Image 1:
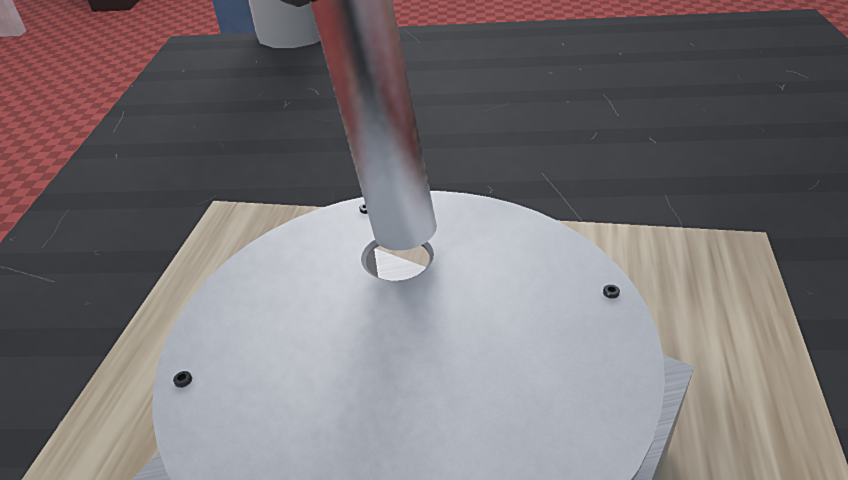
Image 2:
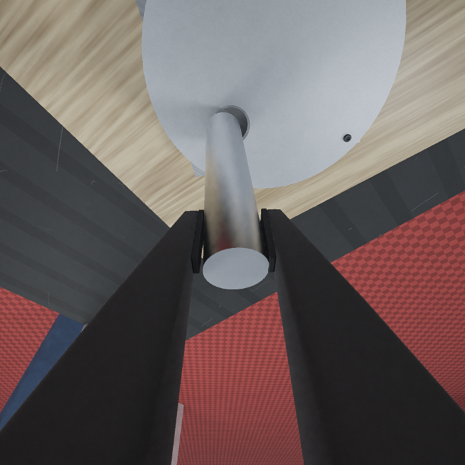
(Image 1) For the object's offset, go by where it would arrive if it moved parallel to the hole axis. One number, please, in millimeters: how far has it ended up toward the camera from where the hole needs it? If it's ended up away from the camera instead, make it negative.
-3.0 mm
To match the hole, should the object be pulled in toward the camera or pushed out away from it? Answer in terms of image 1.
Pulled in
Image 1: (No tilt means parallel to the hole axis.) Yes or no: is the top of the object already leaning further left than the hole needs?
yes
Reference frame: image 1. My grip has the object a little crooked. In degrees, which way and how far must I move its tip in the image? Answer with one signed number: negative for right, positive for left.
6°
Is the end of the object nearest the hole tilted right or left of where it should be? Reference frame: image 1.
right
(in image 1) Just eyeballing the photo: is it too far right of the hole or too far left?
It's too far right.
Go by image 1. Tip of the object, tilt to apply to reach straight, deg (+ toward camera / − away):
-2°
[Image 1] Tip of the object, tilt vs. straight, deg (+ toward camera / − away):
2°
